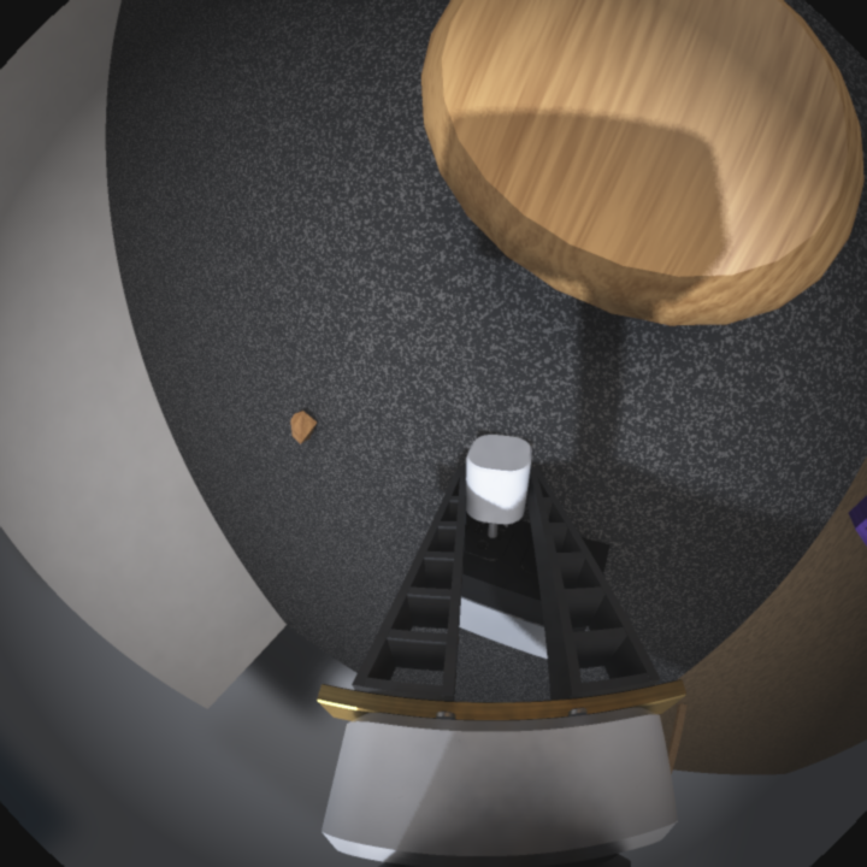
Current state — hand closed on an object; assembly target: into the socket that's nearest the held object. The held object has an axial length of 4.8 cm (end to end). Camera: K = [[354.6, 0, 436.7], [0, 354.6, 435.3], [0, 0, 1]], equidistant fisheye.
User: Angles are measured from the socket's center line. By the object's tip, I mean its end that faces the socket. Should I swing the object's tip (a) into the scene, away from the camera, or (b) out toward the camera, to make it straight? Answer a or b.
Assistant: a
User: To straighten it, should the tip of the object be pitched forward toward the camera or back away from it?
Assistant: The tip should be pitched back away from the camera.
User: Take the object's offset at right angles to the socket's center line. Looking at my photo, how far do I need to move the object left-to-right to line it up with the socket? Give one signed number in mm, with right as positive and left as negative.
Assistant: -3.9 mm
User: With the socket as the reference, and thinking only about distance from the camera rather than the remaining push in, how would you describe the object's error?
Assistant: Closer to the camera than the target
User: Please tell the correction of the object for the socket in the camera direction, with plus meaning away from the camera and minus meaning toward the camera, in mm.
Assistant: +1.5 mm
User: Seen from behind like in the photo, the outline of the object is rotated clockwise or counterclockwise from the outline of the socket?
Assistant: counterclockwise
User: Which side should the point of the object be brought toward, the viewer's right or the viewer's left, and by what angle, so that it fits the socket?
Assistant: The viewer's right, 2°
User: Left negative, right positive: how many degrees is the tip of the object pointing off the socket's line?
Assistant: -2°
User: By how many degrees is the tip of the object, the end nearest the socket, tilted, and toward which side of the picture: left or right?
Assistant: 2° to the left
